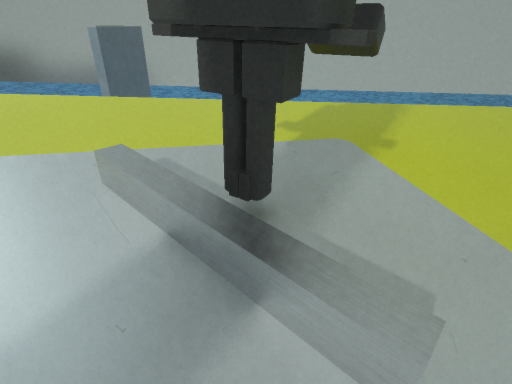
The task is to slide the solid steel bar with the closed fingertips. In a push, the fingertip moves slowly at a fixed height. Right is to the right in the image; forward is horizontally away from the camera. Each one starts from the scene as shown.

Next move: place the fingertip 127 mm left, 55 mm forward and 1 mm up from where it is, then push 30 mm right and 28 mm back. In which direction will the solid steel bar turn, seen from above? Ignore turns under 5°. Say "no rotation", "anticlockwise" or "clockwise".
no rotation

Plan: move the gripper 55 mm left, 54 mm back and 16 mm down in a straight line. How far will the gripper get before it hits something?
About 25 mm

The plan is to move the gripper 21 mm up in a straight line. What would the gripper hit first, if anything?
Nothing

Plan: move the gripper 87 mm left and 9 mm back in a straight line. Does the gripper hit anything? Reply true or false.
true

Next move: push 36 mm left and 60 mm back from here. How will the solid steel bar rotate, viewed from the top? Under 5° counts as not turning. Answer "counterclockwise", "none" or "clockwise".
counterclockwise

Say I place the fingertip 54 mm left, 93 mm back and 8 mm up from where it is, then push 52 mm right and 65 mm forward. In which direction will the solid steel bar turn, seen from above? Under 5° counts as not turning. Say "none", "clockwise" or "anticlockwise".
anticlockwise

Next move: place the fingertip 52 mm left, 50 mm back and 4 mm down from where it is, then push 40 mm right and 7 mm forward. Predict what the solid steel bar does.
It slides along with almost no turn.

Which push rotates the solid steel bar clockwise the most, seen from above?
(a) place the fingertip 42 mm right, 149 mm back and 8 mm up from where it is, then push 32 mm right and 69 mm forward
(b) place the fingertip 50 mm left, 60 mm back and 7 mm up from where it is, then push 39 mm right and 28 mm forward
(b)
